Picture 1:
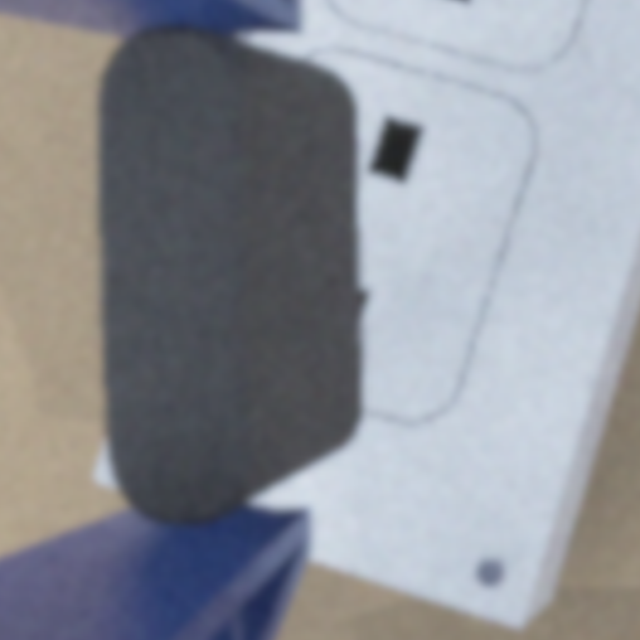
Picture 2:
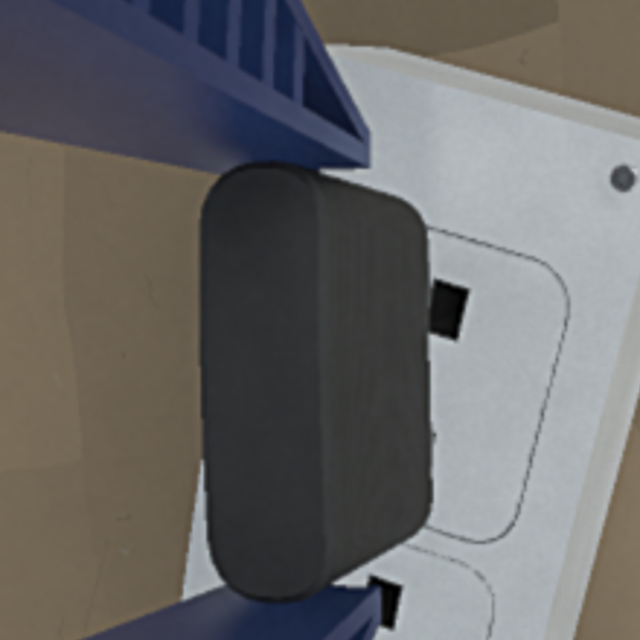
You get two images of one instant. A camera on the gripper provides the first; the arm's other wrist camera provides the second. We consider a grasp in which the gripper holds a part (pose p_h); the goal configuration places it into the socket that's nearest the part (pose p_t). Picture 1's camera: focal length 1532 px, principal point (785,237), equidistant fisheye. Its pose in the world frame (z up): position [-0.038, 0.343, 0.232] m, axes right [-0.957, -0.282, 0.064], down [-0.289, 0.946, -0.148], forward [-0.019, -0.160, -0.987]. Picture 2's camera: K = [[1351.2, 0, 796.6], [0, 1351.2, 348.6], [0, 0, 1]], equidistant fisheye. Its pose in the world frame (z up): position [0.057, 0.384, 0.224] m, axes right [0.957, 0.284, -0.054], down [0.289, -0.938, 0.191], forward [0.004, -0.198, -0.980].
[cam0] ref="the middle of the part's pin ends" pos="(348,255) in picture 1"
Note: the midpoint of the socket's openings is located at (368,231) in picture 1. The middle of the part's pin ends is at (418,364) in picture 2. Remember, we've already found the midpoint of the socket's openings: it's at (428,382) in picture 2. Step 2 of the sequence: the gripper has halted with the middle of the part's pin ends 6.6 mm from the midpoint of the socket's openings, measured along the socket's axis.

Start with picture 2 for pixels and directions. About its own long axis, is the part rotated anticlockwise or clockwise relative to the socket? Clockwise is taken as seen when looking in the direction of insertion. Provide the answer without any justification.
Anticlockwise

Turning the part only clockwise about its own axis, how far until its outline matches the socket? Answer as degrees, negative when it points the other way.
+17

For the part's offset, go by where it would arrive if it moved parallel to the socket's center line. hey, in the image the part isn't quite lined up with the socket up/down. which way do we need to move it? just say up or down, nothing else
down

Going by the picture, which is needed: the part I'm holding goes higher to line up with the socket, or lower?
lower

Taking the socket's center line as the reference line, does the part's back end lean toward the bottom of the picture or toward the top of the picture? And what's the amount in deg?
Up, 10°

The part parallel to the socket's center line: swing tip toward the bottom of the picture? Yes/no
No

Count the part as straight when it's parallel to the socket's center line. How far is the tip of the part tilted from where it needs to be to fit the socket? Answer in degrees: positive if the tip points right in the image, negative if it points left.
-3°

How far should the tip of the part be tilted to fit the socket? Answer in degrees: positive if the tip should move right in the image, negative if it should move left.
+3°
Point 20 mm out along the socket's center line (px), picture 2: (380,415)
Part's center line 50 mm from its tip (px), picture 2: (289,380)
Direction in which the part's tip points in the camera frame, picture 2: [-0.01, -0.02, 1.00]
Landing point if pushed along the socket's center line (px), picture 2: (433,355)
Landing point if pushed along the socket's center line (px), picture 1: (359,262)

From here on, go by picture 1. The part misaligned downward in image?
Yes
